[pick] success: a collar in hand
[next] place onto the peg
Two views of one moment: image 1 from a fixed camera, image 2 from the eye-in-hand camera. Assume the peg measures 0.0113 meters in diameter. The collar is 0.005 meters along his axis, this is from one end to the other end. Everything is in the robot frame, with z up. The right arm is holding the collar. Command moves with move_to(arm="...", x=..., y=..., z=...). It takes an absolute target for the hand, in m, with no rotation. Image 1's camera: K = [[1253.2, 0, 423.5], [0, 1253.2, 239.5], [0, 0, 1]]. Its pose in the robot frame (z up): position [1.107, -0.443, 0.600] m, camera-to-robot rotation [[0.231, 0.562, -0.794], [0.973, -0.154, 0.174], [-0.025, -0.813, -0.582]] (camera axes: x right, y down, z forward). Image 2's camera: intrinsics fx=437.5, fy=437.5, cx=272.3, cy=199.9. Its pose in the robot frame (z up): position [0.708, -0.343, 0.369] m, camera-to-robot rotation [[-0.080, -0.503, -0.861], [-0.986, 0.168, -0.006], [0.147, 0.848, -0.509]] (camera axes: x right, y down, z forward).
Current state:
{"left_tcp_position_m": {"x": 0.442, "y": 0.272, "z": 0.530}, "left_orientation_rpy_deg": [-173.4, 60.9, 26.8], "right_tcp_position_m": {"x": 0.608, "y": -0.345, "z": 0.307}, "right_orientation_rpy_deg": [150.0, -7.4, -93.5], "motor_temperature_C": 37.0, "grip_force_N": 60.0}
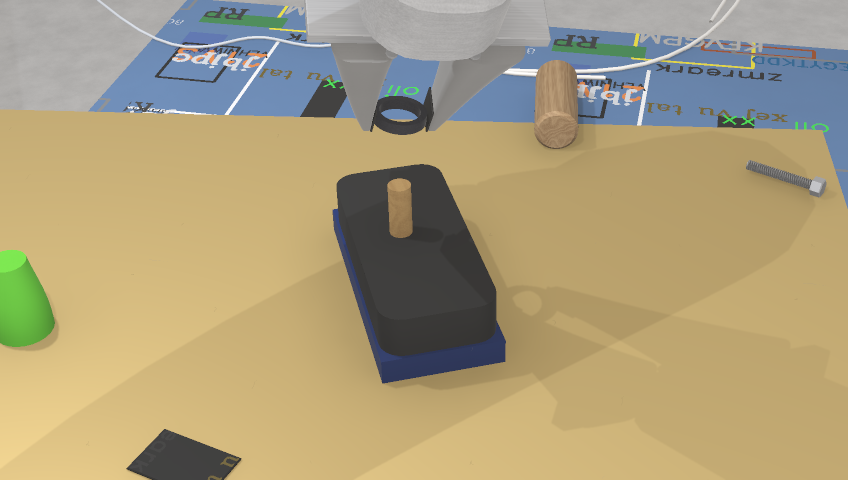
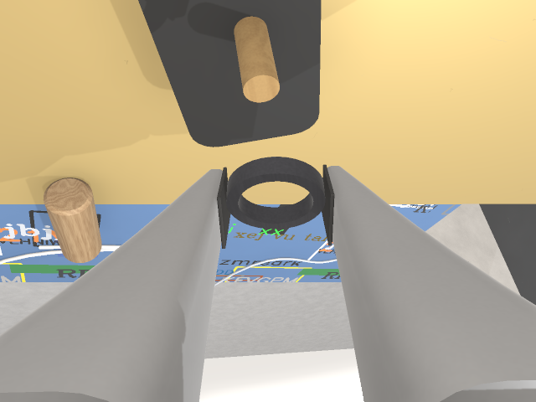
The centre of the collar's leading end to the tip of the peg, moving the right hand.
move_to(arm="right", x=0.608, y=-0.346, z=0.271)
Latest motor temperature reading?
37.0 C
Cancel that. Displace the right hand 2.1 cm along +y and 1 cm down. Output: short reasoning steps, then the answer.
Now at {"x": 0.608, "y": -0.345, "z": 0.307}
Move by {"x": 0.000, "y": 0.021, "z": -0.010}
x: 0.608 + 0.000 = 0.608
y: -0.345 + 0.021 = -0.324
z: 0.307 - 0.010 = 0.297
Answer: move_to(arm="right", x=0.608, y=-0.324, z=0.297)
